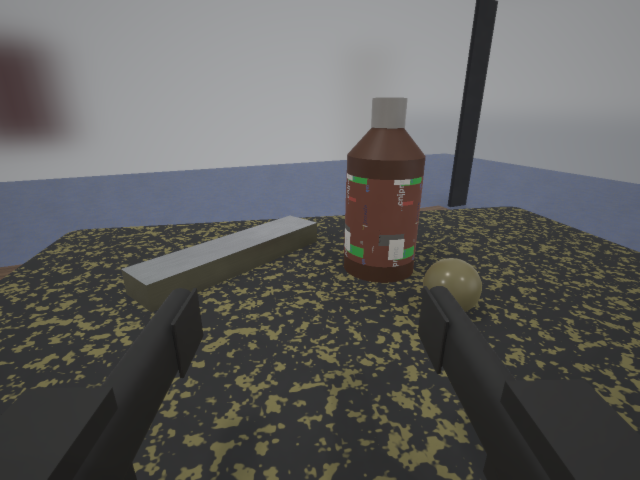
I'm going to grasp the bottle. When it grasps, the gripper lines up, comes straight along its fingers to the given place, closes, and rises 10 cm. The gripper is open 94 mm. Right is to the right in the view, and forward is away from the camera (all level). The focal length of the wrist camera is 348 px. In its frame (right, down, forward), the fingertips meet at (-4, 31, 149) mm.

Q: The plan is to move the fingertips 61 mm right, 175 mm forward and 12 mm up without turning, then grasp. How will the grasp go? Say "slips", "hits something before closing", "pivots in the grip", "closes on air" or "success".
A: success
